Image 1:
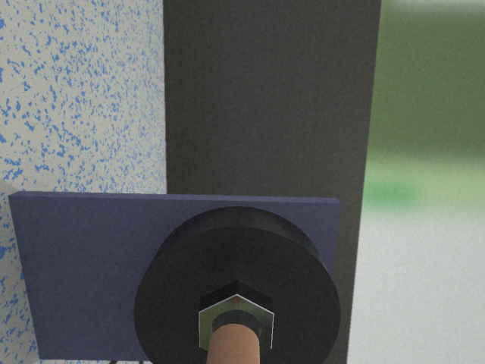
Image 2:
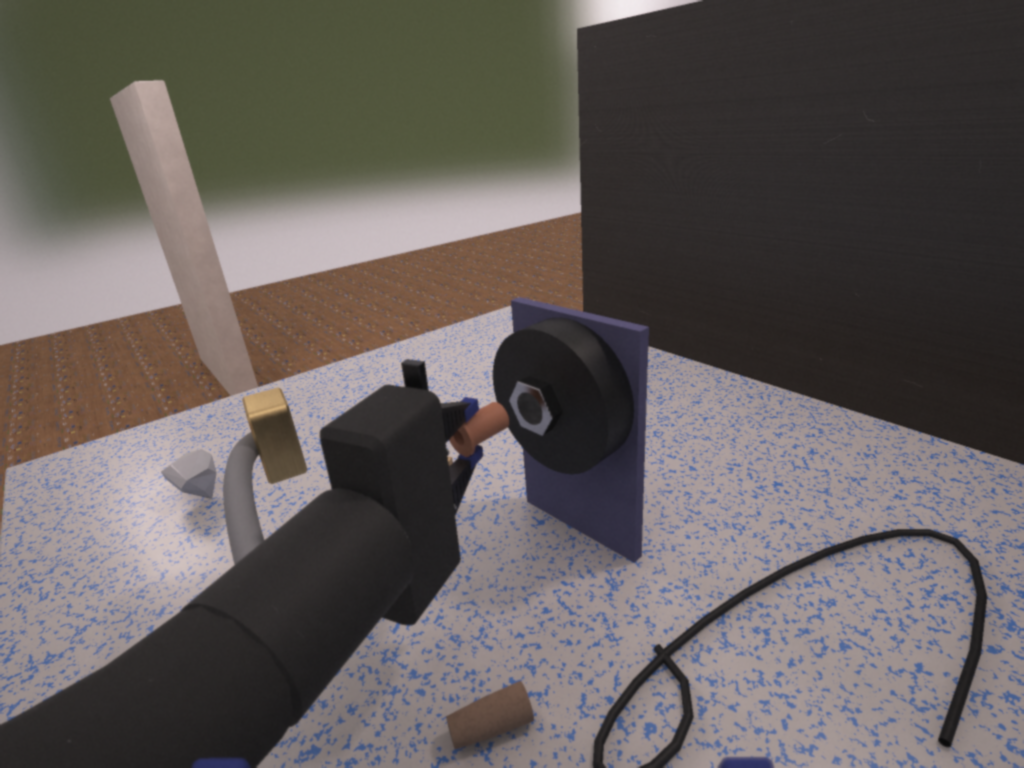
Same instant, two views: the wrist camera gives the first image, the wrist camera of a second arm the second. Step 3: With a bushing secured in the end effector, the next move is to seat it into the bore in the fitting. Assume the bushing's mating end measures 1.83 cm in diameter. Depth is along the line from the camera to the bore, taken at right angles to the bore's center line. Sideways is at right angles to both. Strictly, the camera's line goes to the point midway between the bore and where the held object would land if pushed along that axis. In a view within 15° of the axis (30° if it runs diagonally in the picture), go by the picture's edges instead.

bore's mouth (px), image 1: (235, 331)
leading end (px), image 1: (234, 344)
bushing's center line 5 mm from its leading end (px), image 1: (233, 355)
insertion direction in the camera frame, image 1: [0.00, -0.27, 0.96]
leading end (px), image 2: (498, 415)
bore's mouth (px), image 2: (529, 408)
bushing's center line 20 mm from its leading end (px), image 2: (473, 429)
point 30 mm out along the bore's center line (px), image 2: (494, 428)
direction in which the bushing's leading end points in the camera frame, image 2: [0.73, -0.37, 0.58]
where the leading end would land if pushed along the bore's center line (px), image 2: (518, 404)
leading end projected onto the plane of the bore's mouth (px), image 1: (235, 312)
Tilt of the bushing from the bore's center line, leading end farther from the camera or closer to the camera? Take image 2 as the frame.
closer
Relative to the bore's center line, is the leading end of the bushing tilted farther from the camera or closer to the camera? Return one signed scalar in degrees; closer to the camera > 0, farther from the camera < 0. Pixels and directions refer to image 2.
2
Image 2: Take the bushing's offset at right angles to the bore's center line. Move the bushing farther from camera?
No
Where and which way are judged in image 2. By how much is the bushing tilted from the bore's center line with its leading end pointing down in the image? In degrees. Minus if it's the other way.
0
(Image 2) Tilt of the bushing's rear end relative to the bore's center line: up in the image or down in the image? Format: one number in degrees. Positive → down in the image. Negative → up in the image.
0
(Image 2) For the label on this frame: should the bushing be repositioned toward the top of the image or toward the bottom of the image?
Bottom
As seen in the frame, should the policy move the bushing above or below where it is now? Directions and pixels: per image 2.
Below
